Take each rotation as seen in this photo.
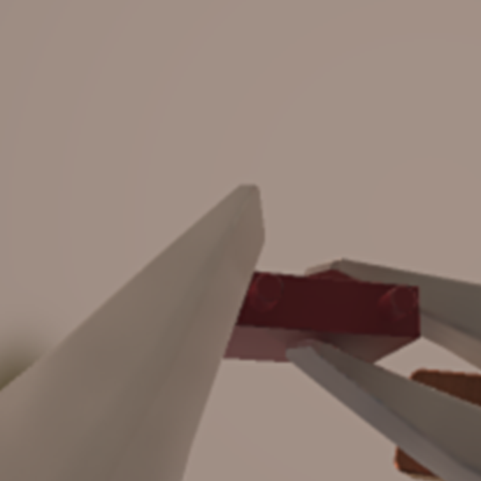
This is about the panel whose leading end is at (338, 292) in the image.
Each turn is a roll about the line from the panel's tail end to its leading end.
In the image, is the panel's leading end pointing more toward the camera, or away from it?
toward
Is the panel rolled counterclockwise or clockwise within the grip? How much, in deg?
counterclockwise, 13°
